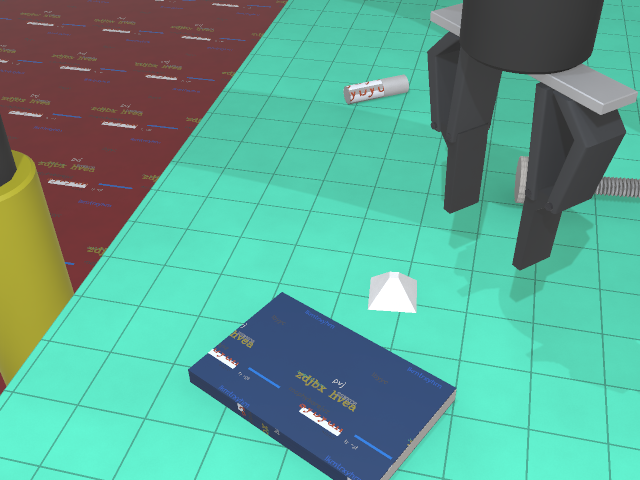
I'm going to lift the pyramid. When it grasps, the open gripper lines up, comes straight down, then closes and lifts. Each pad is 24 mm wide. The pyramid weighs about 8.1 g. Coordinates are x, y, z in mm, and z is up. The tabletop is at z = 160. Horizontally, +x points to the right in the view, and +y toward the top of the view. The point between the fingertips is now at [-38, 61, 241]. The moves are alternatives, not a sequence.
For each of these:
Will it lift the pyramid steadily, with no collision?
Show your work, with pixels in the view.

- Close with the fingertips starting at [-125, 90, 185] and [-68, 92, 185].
Open fingertips: [350, 272] and [433, 268]
Their height above the table: 25 mm
Way in: clear.
Between the pads: nothing. They close 6 mm short of it.
Answer: No.

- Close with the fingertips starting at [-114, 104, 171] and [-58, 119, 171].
Open fingertips: [365, 272] and [440, 258]
Their height above the table: 11 mm
Way in: clear.
The fingers overlap it by 7 mm from their tips.
They meet a corner or a slope.
That's too steep for friction to hold.
Answer: No.
